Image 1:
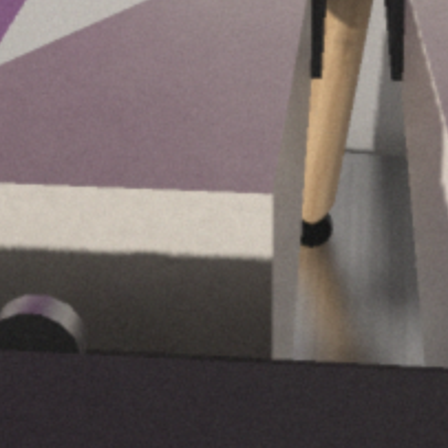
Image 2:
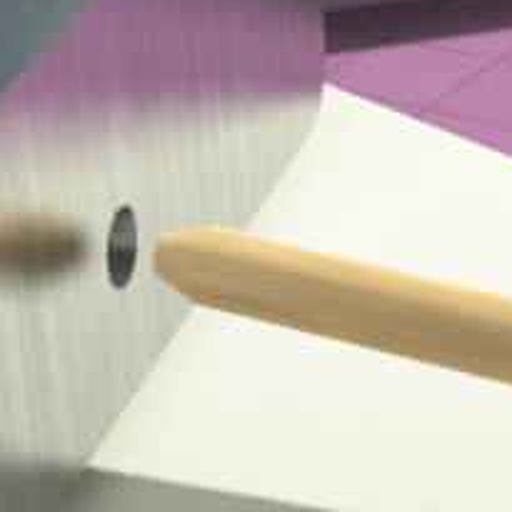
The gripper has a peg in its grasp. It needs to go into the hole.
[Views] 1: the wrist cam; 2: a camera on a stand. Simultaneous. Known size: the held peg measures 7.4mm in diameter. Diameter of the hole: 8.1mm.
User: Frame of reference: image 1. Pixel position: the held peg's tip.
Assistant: [311, 212]
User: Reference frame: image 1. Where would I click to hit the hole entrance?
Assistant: [311, 225]
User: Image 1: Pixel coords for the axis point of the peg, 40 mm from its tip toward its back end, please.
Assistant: [339, 49]
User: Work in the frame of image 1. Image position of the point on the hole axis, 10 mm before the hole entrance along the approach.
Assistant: [310, 193]
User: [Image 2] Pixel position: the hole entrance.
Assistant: [122, 247]
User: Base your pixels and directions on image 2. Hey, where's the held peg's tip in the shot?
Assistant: [162, 254]
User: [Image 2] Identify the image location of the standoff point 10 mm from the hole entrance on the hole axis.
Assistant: [225, 258]
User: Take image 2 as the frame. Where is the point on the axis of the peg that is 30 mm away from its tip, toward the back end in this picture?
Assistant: [481, 333]
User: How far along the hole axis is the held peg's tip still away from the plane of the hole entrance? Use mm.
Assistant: 3.9 mm
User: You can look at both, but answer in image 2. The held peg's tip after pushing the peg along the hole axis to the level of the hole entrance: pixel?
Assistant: [122, 250]
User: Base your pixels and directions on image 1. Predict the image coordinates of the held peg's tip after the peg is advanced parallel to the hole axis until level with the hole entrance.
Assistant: [311, 224]
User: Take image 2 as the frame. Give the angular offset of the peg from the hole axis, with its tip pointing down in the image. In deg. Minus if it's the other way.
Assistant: -7.2
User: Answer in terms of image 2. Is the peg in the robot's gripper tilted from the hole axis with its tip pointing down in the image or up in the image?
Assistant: Up
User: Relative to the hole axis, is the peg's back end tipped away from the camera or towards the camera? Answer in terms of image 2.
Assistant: Towards
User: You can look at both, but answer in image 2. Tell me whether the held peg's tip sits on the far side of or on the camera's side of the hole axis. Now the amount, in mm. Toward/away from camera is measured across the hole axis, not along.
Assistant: Far side, 0.1 mm
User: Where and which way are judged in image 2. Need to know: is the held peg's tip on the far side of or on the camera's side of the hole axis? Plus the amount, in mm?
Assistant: Far side, 0.1 mm
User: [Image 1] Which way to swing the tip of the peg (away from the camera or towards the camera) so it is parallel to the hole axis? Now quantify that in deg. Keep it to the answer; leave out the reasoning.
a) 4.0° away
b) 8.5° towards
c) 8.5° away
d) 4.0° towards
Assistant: a
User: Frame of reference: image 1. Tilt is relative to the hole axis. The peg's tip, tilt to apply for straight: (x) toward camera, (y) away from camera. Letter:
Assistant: y
